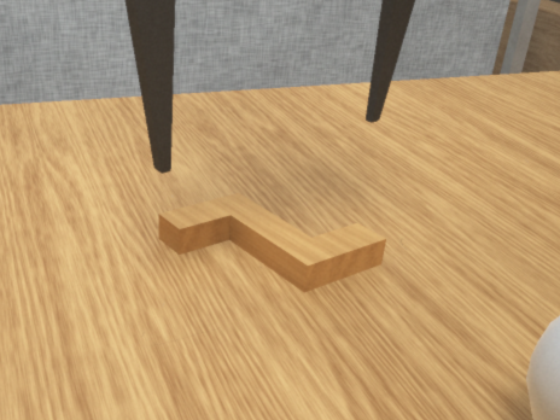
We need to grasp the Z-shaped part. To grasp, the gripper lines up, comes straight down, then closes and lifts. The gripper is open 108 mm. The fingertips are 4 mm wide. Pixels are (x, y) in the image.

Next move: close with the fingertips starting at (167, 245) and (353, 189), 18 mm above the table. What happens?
The fingers miss it, and close on air.
